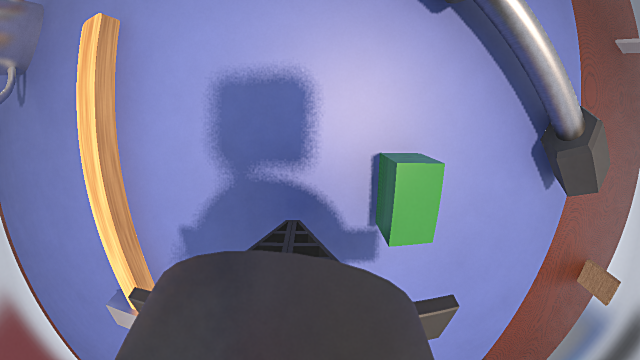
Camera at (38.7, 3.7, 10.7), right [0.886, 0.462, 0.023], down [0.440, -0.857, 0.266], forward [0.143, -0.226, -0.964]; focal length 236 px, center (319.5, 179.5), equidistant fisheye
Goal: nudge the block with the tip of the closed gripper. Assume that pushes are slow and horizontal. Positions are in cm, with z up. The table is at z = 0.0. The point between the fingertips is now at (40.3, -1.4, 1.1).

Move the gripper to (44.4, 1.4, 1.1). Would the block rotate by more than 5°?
Yes

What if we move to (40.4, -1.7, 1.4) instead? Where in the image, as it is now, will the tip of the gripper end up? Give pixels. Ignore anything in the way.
(294, 243)

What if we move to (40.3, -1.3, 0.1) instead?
(296, 222)
